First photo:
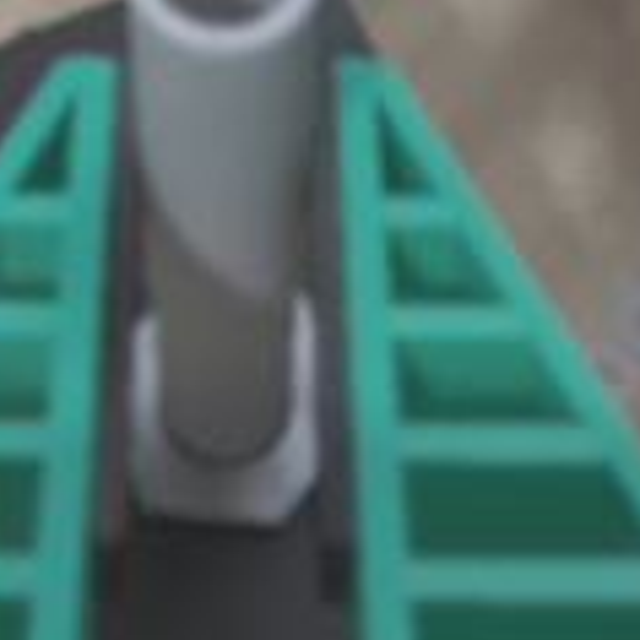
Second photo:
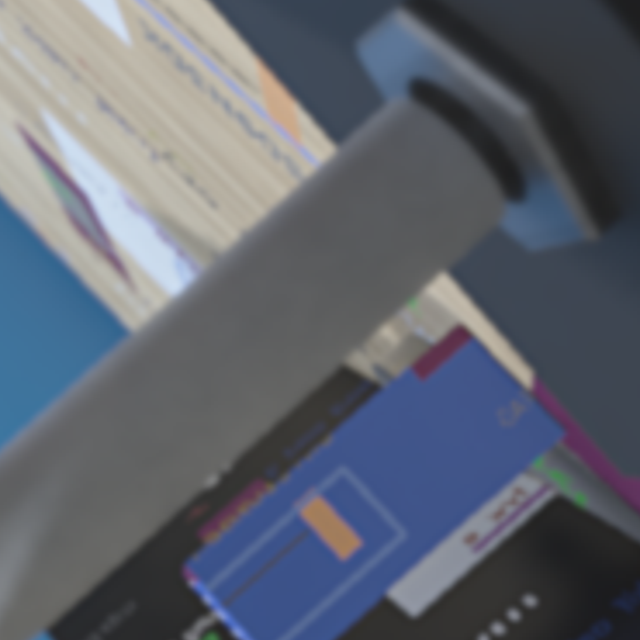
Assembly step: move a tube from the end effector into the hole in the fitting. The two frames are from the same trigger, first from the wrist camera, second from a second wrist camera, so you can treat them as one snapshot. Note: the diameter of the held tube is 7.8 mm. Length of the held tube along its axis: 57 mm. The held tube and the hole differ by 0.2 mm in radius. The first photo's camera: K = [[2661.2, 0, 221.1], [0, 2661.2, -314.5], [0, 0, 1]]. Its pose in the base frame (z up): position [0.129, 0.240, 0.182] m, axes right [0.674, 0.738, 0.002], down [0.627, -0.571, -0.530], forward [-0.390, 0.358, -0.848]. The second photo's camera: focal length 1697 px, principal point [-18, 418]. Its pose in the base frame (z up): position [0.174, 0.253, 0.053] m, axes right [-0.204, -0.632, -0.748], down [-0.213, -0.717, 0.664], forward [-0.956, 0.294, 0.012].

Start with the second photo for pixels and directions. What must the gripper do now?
It's lined up and straight, so guide it straight in.
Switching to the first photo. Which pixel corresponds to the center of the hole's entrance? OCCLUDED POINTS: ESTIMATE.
[226, 397]
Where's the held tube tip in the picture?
[226, 392]
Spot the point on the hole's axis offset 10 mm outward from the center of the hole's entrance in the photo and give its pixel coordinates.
[226, 343]
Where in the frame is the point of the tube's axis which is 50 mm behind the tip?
[224, 31]
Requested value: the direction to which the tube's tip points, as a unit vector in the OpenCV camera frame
[0.00, 0.53, 0.85]
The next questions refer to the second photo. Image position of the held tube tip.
[447, 160]
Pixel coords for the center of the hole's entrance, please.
[466, 141]
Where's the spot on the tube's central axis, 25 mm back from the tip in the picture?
[58, 508]
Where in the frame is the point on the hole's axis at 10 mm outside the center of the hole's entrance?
[309, 279]
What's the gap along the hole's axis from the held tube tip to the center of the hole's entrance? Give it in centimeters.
0.1 cm
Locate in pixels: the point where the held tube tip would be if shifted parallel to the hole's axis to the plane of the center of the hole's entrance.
[467, 141]
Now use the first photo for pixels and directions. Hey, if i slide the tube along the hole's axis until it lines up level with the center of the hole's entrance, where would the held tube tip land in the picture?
[225, 399]
